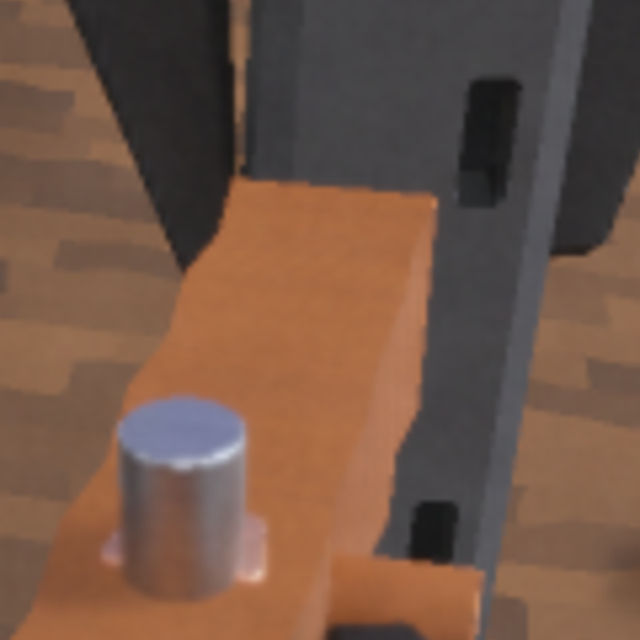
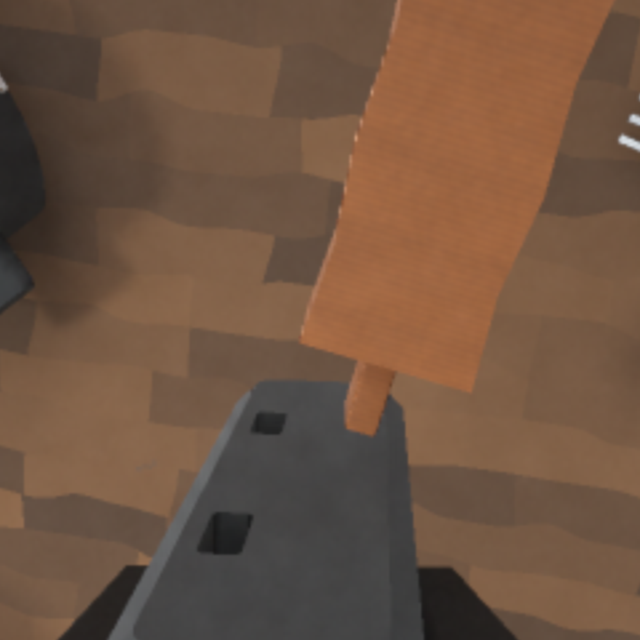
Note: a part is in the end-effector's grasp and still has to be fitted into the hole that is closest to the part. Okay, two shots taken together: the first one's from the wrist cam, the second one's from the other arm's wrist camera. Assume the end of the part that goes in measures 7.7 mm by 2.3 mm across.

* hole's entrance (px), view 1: (487, 143)
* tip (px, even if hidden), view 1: (343, 257)
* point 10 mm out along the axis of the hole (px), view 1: (509, 213)
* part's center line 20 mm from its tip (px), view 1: (283, 417)
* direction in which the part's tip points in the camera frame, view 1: [0.26, -0.63, 0.74]
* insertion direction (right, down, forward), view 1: [0.01, -0.66, 0.75]
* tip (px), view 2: (359, 418)
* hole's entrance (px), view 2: (226, 532)
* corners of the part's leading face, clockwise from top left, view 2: (345, 400), (372, 408), (374, 437), (344, 428)
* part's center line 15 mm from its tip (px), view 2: (425, 211)
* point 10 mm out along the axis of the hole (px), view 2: (225, 402)
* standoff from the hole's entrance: 8 mm
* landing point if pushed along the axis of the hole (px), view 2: (353, 521)
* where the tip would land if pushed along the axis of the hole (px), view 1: (333, 198)

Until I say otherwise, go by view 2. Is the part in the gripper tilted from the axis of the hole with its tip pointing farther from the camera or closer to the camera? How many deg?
2° farther

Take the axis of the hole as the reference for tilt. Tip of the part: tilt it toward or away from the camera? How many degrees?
Toward, 2°

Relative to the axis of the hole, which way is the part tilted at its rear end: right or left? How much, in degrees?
14° right

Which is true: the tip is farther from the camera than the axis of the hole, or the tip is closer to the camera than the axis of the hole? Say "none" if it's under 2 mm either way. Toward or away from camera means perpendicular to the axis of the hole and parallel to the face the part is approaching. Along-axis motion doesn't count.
farther

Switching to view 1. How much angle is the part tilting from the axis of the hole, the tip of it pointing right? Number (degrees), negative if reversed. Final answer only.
+13
